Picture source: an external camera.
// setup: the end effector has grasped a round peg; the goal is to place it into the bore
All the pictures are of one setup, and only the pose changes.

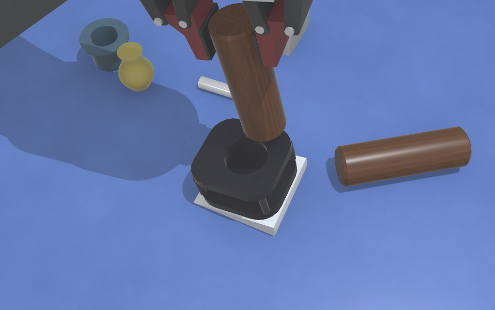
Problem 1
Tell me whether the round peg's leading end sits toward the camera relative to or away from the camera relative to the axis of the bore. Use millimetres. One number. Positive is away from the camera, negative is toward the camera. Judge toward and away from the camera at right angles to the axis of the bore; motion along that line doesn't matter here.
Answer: 10
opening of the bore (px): (245, 156)

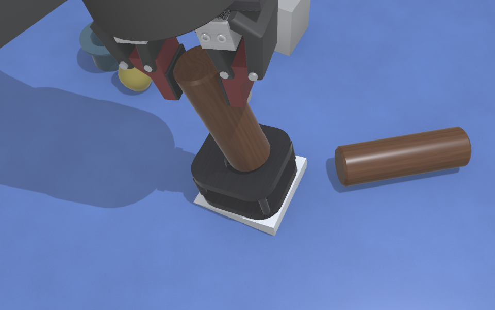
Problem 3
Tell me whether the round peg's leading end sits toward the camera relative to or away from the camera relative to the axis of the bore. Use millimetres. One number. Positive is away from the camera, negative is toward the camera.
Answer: -1
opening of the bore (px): (245, 156)

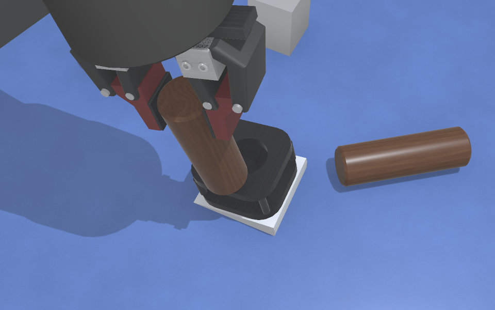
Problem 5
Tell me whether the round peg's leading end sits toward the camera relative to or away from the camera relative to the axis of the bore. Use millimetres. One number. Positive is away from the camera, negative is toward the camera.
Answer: -12
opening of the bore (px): (245, 156)

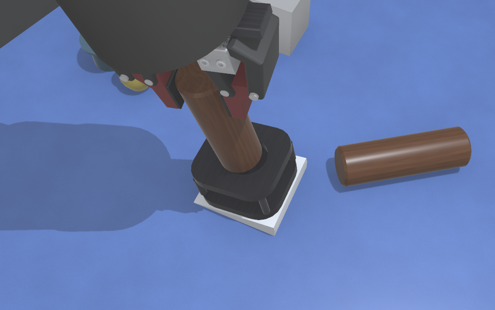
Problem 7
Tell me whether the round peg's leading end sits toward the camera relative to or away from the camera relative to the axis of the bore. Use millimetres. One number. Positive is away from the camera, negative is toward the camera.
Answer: 1
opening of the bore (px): (245, 156)

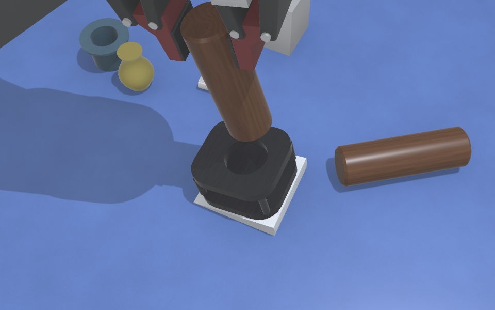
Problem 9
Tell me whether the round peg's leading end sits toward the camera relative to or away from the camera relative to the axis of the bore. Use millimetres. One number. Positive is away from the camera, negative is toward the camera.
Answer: 3
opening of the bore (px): (245, 156)

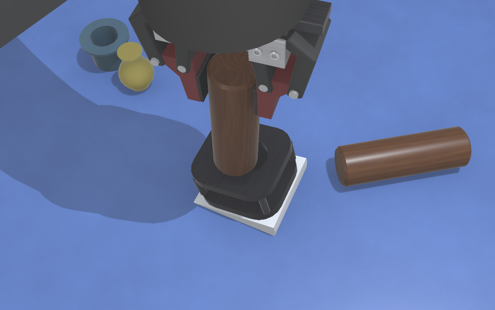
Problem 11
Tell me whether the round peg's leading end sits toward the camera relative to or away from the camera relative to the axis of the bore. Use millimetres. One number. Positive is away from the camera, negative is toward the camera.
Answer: -1
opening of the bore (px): (245, 156)

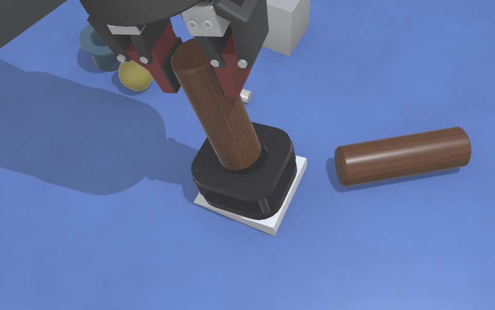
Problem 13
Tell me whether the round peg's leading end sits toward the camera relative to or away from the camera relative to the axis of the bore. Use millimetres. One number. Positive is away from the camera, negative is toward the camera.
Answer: 1
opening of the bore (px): (245, 156)

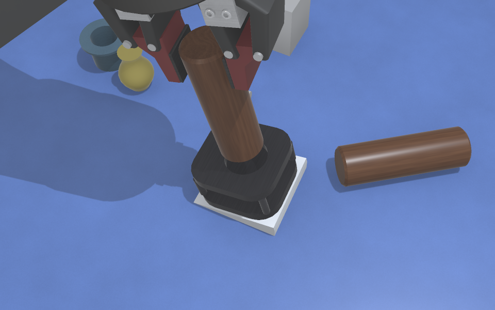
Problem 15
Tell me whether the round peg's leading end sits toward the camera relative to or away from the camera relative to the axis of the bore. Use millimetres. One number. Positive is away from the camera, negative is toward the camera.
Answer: 0
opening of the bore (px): (245, 156)
